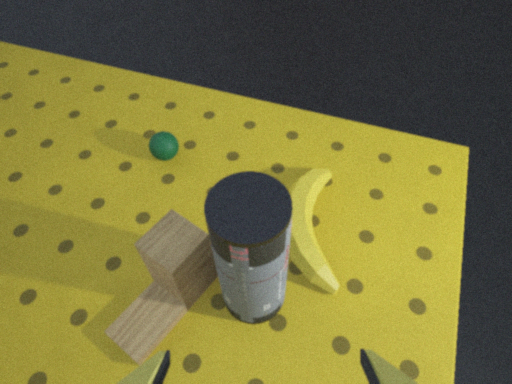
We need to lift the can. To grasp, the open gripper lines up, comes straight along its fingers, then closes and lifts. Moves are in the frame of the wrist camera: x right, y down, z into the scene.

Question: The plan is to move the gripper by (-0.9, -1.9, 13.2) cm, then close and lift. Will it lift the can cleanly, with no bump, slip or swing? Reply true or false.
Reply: true

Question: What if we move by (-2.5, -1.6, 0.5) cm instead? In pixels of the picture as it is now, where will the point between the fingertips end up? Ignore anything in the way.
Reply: (192, 304)

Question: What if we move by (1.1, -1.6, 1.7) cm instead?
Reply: (291, 294)
